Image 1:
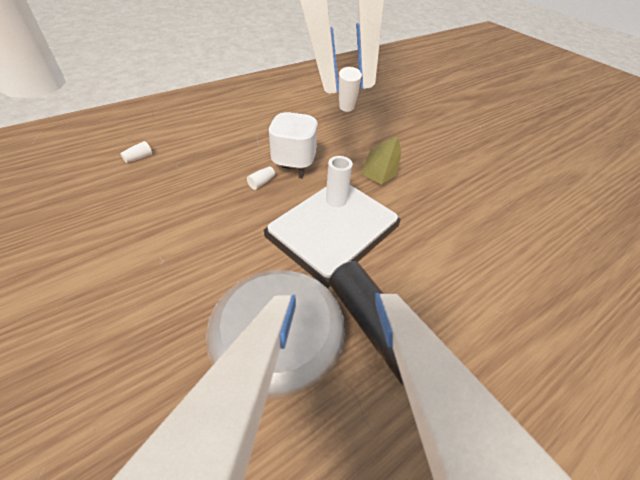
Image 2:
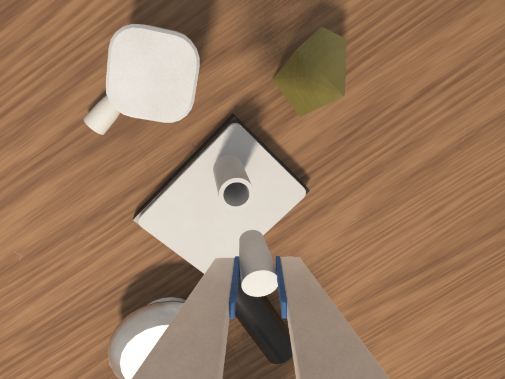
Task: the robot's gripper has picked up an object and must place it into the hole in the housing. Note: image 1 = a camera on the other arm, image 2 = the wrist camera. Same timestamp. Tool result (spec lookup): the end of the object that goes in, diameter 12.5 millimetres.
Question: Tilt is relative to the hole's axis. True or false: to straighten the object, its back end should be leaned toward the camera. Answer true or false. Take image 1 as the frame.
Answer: false
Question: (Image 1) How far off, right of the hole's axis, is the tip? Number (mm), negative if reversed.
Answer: 0.0
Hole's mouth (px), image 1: (340, 163)
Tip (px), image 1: (346, 106)
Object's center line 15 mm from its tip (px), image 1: (349, 86)
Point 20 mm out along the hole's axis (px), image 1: (343, 140)
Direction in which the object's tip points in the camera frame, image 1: [-0.04, 0.50, 0.86]
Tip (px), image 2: (251, 239)
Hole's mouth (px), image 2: (236, 194)
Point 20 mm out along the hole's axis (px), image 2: (242, 211)
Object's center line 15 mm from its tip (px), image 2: (256, 266)
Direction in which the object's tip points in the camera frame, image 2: [-0.12, -0.56, 0.82]
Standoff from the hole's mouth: 45.3 mm
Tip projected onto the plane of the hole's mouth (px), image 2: (236, 194)
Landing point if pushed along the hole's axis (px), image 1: (340, 163)
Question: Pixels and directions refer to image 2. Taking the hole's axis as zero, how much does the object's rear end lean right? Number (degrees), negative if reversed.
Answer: -4.7
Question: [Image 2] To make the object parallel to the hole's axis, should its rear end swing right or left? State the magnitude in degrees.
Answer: Right, 4.7°
